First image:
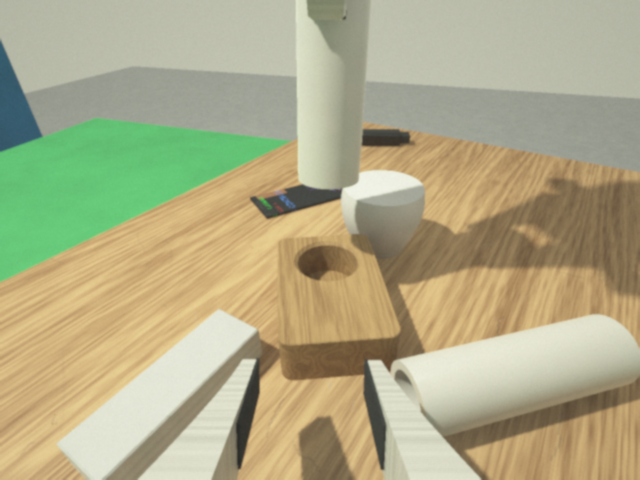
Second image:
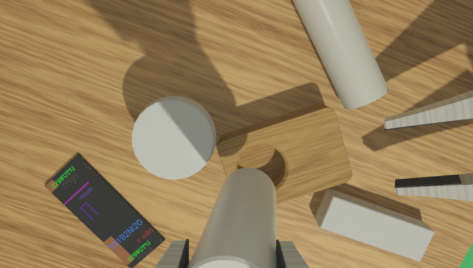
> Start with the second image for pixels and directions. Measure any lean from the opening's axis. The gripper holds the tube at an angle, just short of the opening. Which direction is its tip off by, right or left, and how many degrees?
Right, 6 degrees
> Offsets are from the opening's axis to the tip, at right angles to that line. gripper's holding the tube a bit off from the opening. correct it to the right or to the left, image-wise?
to the right
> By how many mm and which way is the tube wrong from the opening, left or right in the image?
9.8 mm left
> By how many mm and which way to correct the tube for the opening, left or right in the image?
9.8 mm right
